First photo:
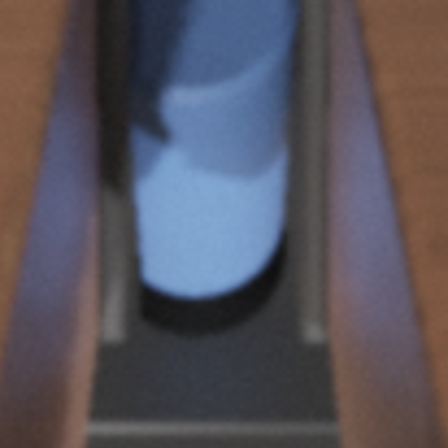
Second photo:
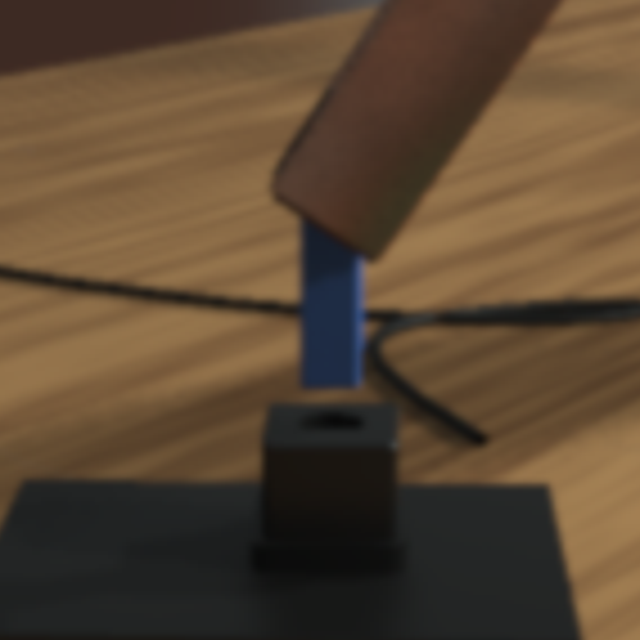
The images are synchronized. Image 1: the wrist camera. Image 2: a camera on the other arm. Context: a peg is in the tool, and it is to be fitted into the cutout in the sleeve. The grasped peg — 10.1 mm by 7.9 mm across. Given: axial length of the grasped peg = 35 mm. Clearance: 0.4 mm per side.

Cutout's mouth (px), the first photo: [195, 246]
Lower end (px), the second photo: [329, 385]
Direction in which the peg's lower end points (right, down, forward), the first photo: [0.00, 0.43, 0.90]
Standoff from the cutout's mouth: 6.4 mm
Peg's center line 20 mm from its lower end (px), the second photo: [330, 264]
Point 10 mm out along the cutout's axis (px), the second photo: [331, 364]
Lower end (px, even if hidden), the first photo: [195, 211]
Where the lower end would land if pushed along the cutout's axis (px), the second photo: [329, 423]
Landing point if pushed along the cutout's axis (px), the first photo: [195, 241]

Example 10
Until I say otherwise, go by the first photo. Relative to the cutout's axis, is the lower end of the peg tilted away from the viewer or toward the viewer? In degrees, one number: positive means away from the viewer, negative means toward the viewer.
0
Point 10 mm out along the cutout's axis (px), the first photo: [194, 198]
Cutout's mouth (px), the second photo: [331, 423]
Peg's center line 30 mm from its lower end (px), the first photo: [191, 36]
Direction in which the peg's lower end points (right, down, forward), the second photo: [0.02, 0.89, 0.45]

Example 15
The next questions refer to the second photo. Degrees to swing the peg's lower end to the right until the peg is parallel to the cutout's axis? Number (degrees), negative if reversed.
0
